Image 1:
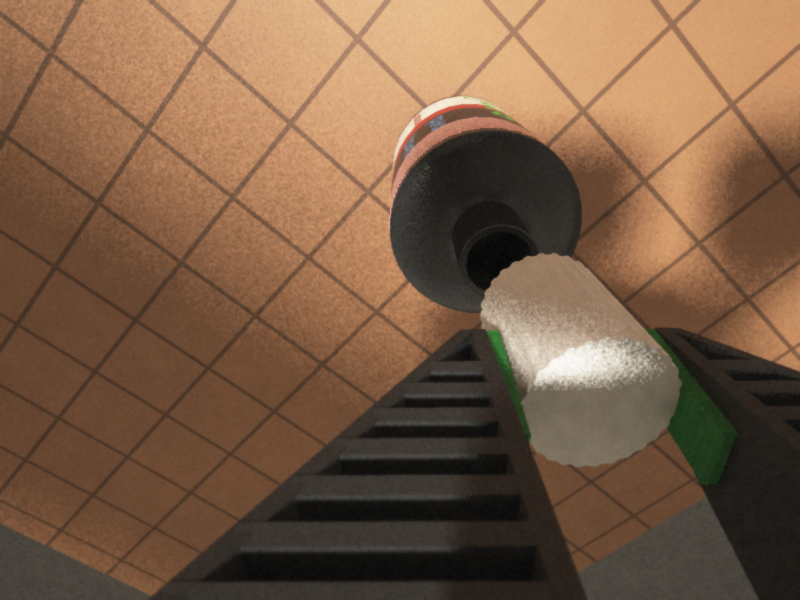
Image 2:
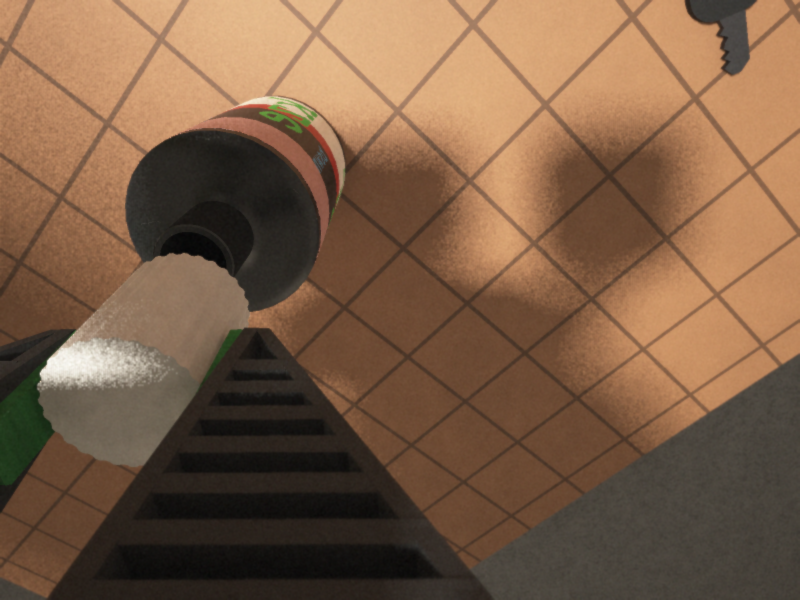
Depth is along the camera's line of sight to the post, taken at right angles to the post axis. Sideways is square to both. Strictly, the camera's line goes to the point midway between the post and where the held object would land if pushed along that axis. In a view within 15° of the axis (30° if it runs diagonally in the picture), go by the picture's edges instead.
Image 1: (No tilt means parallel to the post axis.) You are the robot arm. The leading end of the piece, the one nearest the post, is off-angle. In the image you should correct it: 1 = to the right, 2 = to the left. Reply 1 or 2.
1

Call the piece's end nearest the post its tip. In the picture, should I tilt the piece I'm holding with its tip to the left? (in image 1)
No

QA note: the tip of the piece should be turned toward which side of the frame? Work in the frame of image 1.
Right

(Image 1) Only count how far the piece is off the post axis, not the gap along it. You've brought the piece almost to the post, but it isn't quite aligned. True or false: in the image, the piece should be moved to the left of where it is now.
True

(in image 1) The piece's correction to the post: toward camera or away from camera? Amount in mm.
Toward camera, 3.8 mm.
